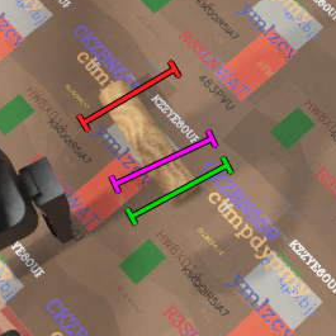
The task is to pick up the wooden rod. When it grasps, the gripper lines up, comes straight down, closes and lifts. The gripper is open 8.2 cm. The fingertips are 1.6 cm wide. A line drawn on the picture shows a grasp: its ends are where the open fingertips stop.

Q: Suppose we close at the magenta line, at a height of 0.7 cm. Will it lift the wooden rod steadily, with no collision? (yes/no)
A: yes
